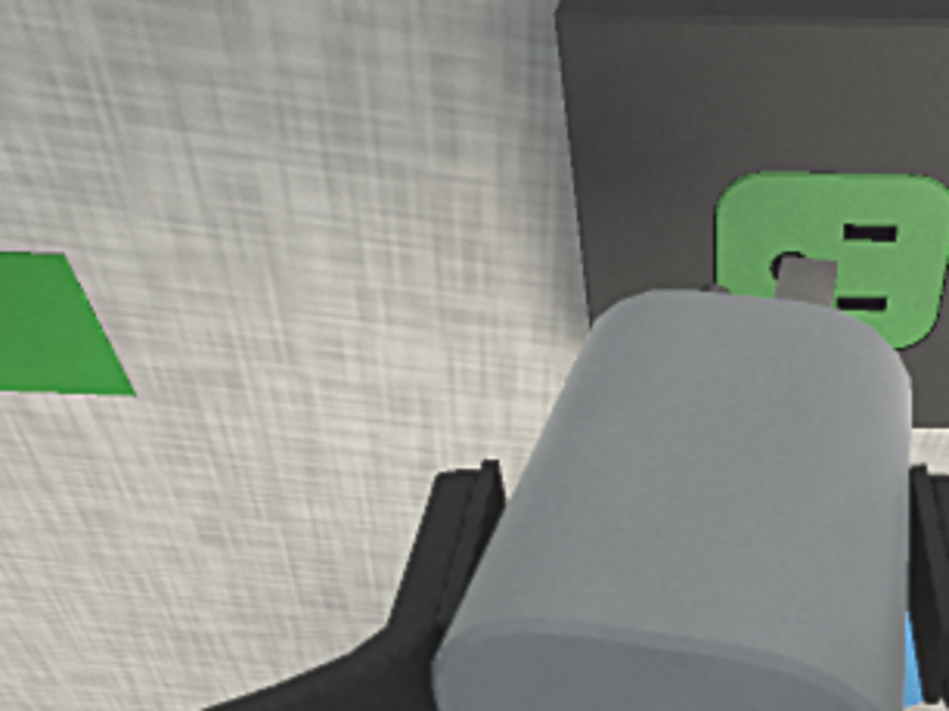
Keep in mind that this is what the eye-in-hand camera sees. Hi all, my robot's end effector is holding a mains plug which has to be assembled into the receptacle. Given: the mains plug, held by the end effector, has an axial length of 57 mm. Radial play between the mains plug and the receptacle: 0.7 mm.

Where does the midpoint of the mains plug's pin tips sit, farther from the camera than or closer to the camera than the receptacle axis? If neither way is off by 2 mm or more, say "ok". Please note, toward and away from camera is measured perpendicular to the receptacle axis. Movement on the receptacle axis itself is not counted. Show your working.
Tip at x=764, y=303, receptacle at x=830, y=268
Gap along the axis ≈ 24.3 mm
Pushed straight in, it lands at x=762, y=194
Its miss has a component of 78.9 px closer to the camera
Scale that way ≈ 5.89 px/mm
Offset = 78.9 / 5.89 = 13.4 mm
=> closer

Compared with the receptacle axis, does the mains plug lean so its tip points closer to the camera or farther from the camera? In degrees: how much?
4° farther

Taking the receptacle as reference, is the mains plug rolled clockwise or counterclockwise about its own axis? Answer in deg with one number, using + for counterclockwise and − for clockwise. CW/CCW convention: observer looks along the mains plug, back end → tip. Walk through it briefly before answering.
Across its tip, its midline runs from x=696, y=296 to x=833, y=310
Matched to the receptacle, that would run from x=696, y=296 to x=833, y=310
So it's rolled about 0°
=> 0

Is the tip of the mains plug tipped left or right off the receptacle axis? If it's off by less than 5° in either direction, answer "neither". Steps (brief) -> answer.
Tip at x=764, y=303
50 mm back along its center line: x=679, y=662
If it were straight, that would be at x=769, y=687
The difference has a component of 86.0 px left
At about 12.48 px/mm, that's 86.0 / 12.48 = 6.9 mm
Its back end leans asin(6.9 / 50) = 8° that way, so its tip points right
=> right

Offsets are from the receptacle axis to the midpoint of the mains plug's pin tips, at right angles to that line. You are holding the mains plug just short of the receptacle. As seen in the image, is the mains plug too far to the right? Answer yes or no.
No

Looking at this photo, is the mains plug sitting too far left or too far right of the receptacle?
It's sitting too far left.
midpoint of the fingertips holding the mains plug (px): x=704, y=499
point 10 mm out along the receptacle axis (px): x=834, y=311
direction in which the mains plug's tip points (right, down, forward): [0.17, -0.62, 0.77]
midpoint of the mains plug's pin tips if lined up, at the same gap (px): x=842, y=381
